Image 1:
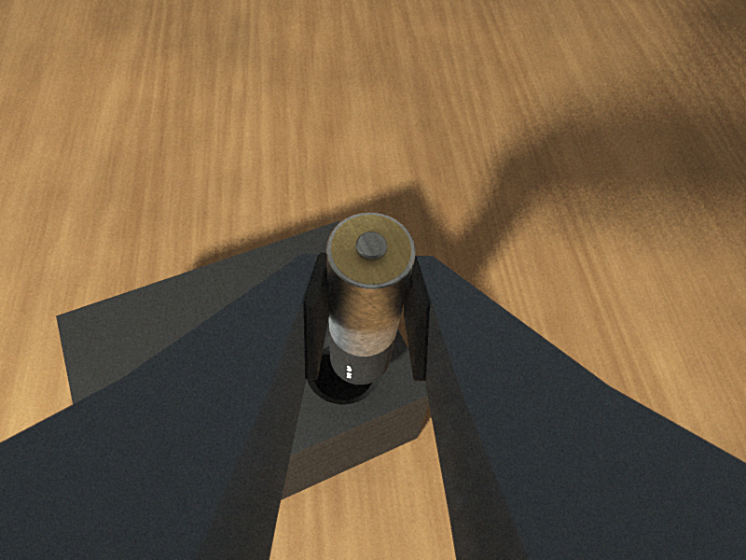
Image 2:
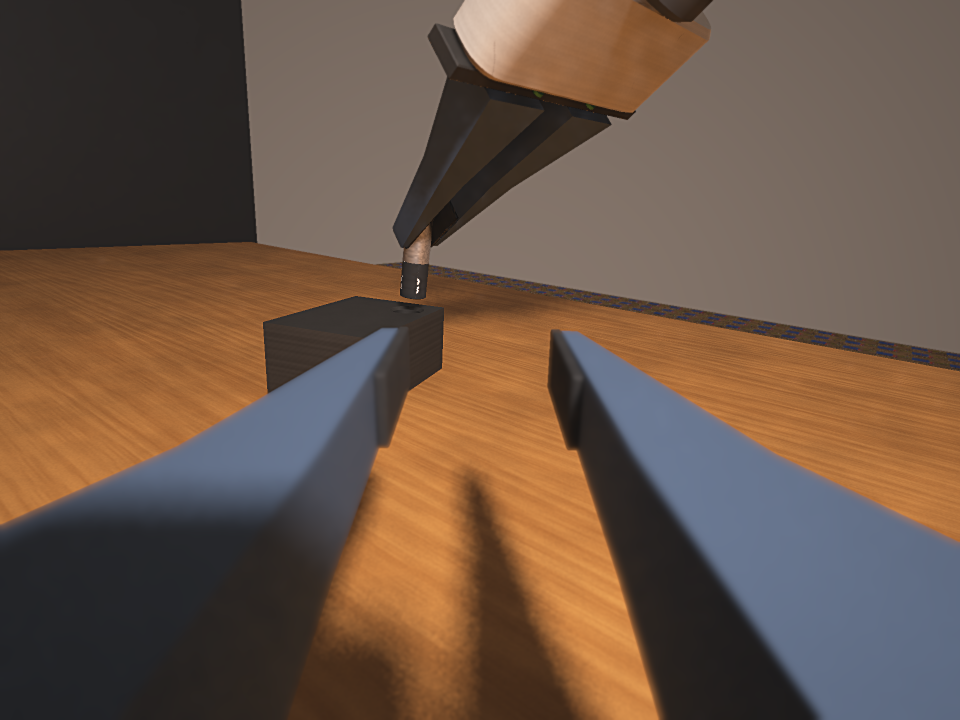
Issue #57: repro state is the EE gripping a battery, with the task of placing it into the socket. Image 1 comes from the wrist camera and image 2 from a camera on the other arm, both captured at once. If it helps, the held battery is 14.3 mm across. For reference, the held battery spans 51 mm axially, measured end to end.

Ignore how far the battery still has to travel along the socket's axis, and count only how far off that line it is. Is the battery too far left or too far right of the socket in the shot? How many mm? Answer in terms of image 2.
Right, 3.1 mm
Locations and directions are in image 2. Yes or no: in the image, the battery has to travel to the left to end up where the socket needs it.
Yes
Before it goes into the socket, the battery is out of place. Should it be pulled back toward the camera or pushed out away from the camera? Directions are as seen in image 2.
Pulled back
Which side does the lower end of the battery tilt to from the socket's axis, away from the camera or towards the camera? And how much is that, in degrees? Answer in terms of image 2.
3° away
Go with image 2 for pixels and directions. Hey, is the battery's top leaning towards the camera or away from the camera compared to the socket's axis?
Towards
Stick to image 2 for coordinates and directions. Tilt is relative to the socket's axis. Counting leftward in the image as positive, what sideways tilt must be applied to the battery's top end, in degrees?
4°
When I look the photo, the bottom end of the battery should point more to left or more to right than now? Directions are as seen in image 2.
right
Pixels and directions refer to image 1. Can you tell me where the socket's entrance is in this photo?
[343, 367]
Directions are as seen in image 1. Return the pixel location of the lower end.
[360, 356]
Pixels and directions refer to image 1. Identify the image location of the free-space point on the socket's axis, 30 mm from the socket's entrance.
[342, 308]
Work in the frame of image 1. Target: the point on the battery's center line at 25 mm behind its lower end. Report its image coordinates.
[364, 312]
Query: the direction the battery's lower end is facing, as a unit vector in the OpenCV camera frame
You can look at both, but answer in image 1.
[-0.05, 0.46, 0.89]
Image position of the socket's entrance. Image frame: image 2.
[406, 309]
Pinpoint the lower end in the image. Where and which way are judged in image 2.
[412, 296]
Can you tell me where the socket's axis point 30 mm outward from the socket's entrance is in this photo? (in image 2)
[407, 254]
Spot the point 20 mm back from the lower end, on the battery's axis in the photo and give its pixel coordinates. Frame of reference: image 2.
[415, 260]
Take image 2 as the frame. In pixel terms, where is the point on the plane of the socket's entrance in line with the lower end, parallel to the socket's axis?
[412, 308]
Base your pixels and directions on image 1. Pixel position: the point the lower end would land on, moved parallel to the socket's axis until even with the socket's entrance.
[359, 368]
